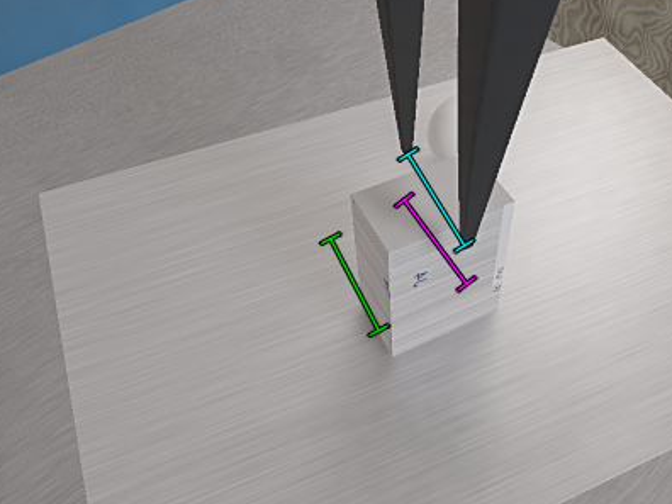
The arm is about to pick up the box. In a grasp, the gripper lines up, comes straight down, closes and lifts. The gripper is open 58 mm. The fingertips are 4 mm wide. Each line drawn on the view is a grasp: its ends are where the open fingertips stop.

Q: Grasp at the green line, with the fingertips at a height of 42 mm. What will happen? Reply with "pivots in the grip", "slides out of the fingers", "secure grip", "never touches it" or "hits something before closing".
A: never touches it
